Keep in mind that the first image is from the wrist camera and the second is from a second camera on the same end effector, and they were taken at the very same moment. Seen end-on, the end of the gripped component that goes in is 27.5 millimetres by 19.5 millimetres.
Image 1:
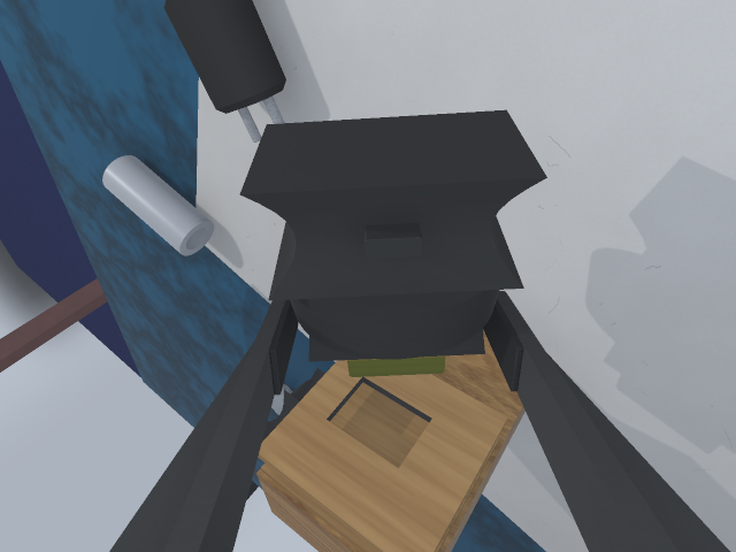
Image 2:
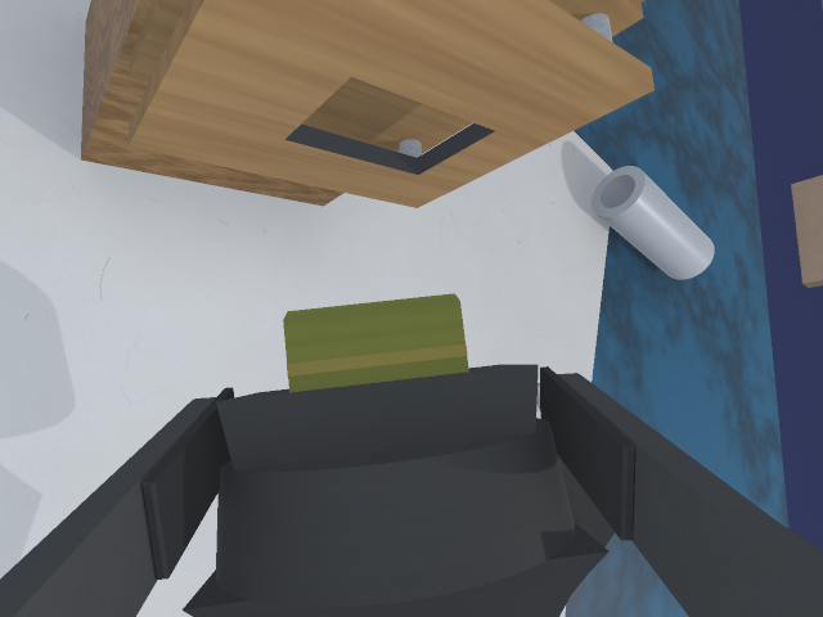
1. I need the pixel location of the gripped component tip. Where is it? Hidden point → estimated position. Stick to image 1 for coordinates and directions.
(395, 350)
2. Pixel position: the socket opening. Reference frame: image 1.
(379, 418)
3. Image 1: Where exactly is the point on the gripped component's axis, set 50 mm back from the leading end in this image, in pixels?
(390, 213)
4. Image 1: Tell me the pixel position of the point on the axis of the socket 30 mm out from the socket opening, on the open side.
(380, 366)
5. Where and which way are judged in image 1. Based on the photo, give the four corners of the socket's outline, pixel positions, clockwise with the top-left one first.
(362, 376), (432, 418), (398, 468), (326, 419)
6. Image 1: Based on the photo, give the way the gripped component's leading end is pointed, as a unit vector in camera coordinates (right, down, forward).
[0.06, 0.76, 0.65]
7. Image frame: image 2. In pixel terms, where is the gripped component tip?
(373, 308)
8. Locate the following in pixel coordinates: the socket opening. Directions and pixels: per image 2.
(391, 135)
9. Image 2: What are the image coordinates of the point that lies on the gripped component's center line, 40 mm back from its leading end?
(398, 547)
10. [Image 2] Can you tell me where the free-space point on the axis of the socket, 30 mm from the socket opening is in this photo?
(402, 310)
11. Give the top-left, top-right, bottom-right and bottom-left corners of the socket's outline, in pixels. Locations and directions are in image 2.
(284, 139), (351, 76), (495, 131), (418, 175)
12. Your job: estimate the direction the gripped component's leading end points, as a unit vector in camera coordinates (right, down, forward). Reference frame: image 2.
[-0.11, -0.99, 0.10]
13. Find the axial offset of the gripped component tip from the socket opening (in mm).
28.3 mm
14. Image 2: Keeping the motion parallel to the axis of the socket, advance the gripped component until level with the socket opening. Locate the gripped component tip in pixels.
(364, 155)
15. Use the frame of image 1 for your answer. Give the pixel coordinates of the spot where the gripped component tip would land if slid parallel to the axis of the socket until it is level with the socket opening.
(392, 400)
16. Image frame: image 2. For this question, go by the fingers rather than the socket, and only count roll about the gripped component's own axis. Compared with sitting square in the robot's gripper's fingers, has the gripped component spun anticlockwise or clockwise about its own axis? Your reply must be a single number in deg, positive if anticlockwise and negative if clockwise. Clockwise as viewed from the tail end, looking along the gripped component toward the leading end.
0
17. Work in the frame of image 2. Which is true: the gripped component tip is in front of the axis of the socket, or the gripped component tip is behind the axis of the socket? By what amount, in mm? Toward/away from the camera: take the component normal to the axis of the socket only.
Behind, 6.9 mm
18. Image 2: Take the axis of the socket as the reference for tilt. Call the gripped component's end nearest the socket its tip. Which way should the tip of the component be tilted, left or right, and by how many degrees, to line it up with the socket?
Right, 3 degrees
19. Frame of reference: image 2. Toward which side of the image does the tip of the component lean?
Left
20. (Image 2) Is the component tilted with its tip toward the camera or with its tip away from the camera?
It's tilted 3° with its tip toward the camera.
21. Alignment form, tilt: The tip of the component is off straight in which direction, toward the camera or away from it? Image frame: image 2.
The tip is off straight by 3° toward the camera.
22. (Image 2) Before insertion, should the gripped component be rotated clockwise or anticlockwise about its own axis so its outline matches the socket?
Clockwise
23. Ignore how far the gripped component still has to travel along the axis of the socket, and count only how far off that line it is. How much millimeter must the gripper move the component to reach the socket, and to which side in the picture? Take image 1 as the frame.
4.3 mm to the left
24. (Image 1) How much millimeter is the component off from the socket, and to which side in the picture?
4.3 mm to the right
